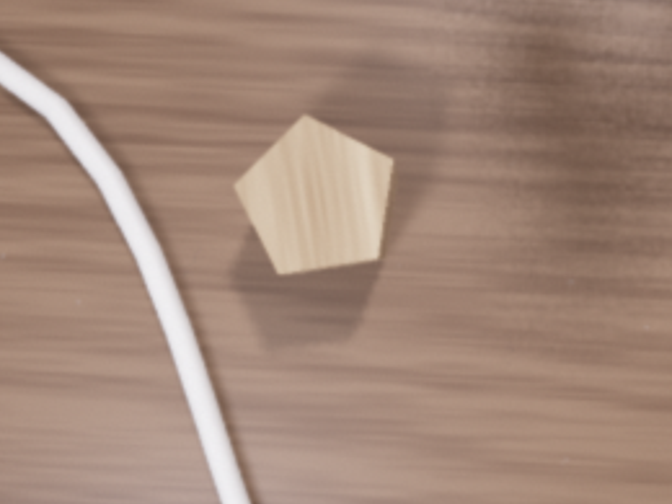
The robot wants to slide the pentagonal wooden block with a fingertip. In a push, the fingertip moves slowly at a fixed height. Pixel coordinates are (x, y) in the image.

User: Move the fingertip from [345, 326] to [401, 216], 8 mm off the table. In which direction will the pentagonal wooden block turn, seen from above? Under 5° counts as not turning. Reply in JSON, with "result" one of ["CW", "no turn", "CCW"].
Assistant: {"result": "CCW"}
